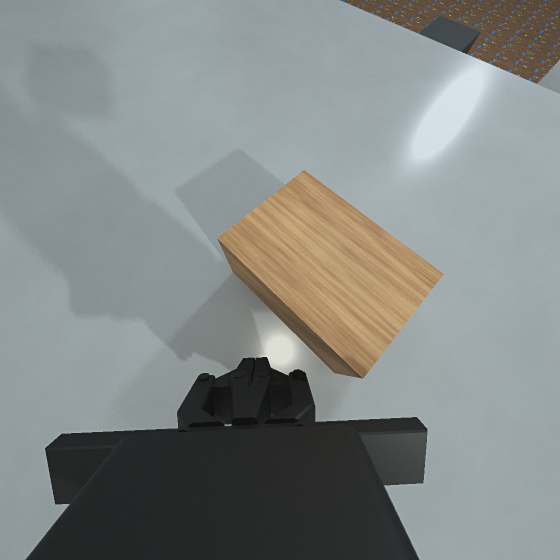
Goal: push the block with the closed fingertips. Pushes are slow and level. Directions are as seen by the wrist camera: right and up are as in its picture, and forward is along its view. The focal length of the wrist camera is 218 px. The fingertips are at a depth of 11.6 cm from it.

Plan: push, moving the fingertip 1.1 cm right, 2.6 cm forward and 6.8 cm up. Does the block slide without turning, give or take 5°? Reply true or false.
false

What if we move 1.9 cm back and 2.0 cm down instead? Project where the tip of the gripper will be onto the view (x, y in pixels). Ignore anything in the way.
(251, 435)

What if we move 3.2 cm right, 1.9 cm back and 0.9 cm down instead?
(322, 411)
